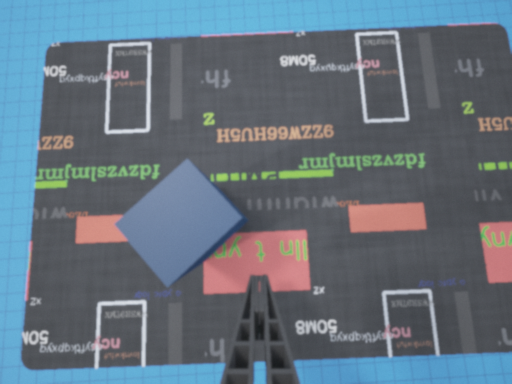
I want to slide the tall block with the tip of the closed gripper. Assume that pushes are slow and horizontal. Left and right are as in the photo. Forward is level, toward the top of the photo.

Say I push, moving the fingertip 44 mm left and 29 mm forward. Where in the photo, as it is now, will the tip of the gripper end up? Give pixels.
[179, 232]

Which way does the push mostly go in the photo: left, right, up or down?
left

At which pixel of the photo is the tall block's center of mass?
[197, 221]

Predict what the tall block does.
It slides, and turns clockwise by about 45° (seen from above).

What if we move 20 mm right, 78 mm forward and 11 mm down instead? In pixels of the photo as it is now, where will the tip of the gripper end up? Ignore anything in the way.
[291, 151]
